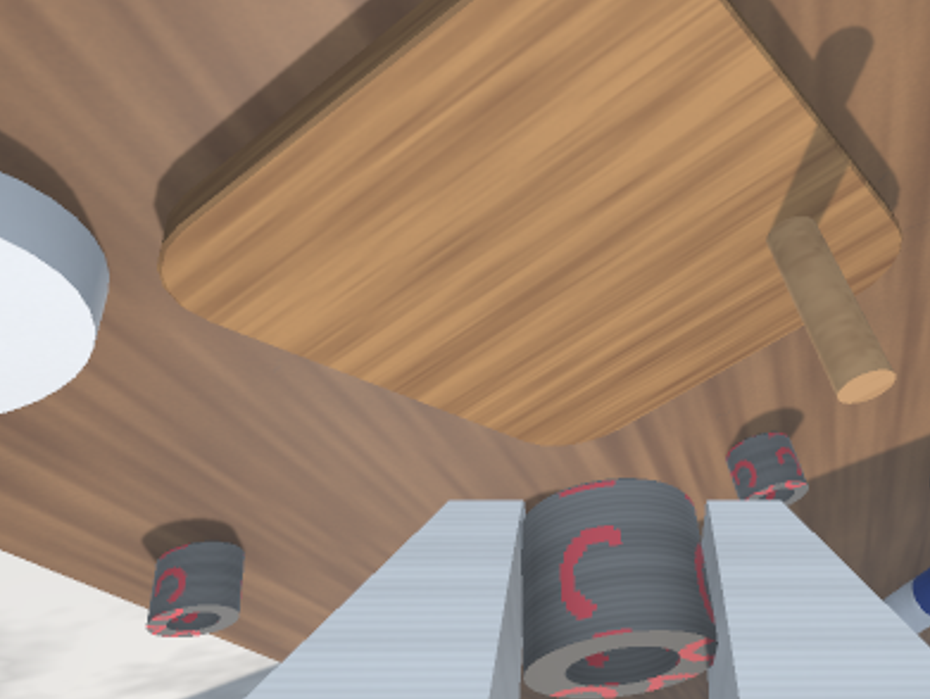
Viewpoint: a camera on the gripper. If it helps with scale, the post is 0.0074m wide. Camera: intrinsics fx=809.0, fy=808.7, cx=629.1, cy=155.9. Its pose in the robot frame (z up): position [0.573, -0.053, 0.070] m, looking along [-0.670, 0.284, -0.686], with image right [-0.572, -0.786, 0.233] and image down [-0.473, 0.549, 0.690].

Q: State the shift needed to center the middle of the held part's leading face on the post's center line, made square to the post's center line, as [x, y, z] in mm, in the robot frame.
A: [-34.7, -17.0, 0.0]
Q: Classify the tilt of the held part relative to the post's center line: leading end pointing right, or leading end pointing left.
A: right
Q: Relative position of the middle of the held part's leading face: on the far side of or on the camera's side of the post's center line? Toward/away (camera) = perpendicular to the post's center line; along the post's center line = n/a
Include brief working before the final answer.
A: Leading end at (608, 518), post at (866, 387)
Gap along the axis ≈ 14.5 mm
Pushed straight on, it lands at (575, 368)
Its miss has a component of 114.6 px towards the camera
Scale that way ≈ 4.33 px/mm
Offset = 114.6 / 4.33 = 26.5 mm
So: camera's side
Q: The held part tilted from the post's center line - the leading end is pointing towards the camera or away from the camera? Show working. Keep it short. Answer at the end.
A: If it were straight, the held part would be seen about 70° from end-on
It's seen about 66° from end-on
Its back end leans 70 - 66 = 4° towards the camera, so its leading end points away from the camera
So: away
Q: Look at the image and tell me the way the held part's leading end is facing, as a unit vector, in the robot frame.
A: [-0.11, -0.06, -0.99]
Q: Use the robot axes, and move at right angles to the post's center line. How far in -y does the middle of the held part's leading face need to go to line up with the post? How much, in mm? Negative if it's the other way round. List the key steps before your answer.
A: Move right ≈ 28.2 mm, along [-0.35, -0.94, 0.00]
Move away from the camera ≈ 26.5 mm, along [-0.94, 0.35, 0.00]
y: 28.2 × -0.94 + 26.5 × 0.35 = -17.2 mm
So: +17.2
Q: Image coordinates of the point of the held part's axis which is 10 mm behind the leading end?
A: (621, 652)
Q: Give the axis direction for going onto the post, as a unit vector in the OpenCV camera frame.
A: [-0.23, -0.69, 0.69]
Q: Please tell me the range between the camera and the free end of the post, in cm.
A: 10.4 cm
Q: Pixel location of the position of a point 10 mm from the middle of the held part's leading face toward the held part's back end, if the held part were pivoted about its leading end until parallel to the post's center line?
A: (637, 651)
